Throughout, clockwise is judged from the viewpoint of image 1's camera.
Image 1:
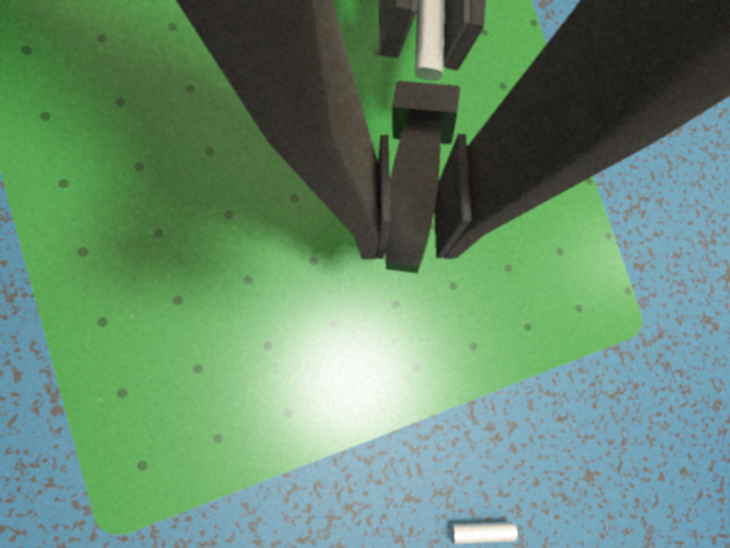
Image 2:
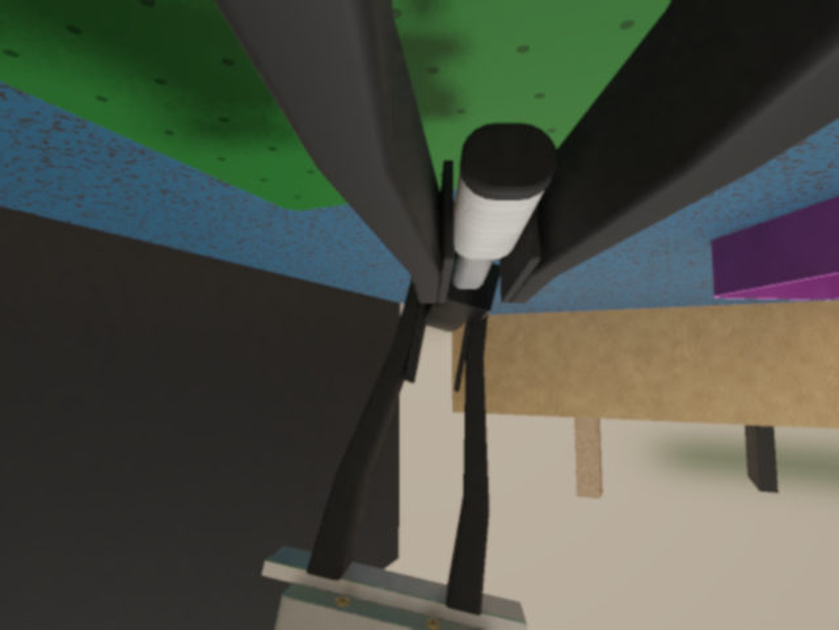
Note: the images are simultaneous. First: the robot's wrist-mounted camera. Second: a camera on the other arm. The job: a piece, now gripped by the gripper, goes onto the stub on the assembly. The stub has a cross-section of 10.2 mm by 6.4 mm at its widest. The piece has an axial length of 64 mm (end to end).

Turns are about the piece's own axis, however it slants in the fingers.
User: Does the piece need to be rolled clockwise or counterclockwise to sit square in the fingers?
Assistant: clockwise
